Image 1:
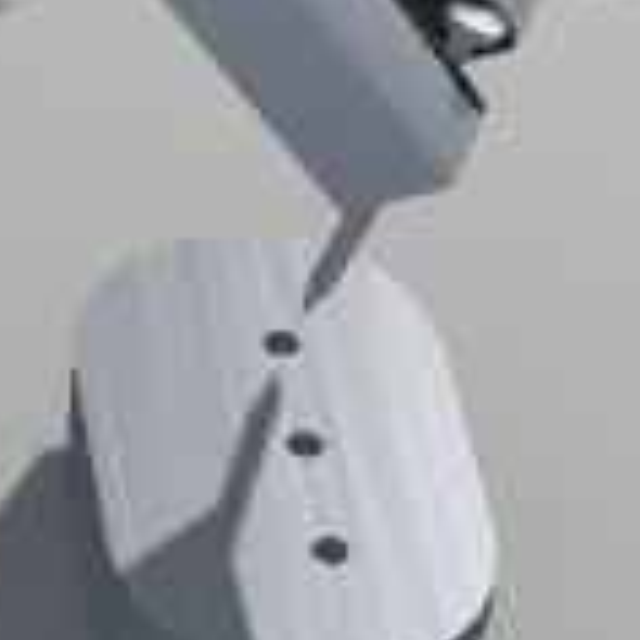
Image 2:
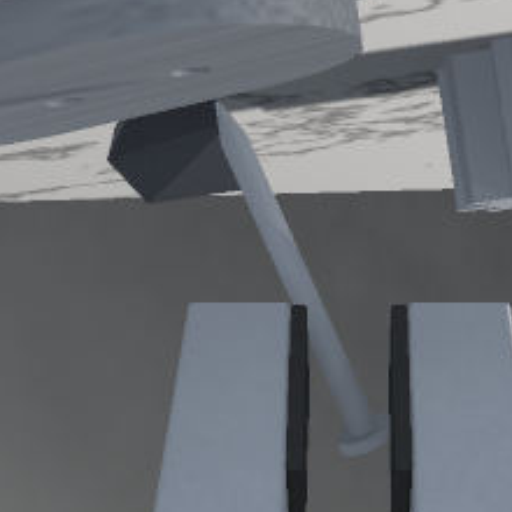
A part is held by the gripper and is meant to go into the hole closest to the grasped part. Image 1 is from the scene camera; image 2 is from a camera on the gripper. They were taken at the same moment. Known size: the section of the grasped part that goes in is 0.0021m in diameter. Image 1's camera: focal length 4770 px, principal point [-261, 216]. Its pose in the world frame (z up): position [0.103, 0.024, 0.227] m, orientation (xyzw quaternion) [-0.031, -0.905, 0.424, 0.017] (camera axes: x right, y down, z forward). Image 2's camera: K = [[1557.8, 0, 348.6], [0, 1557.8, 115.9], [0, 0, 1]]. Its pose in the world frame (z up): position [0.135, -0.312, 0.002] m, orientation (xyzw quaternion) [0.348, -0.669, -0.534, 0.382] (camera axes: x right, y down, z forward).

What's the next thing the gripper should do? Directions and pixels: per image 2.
Tilt the part's rear end 16.6° left and 17.3° to the near side, pivoting on its leading end. Move the part 1.6 mm left and 1.0 mm to the near side. Then guide it straight in.
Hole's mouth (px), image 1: [281, 343]
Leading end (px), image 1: [303, 313]
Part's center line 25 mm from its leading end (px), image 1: [452, 58]
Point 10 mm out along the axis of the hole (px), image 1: [291, 245]
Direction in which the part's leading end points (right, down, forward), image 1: [-0.39, 0.78, 0.49]
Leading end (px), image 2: [216, 101]
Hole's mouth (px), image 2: [191, 71]
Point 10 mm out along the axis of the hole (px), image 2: [208, 206]
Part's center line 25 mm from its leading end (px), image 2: [349, 396]
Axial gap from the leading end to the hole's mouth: 2.3 mm
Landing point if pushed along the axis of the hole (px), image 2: [213, 71]
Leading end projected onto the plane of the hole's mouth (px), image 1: [300, 335]

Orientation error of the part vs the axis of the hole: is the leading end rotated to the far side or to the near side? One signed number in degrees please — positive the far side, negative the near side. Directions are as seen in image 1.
-11.0

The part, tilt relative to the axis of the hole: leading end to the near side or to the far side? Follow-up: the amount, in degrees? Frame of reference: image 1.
Near side, 11.0°
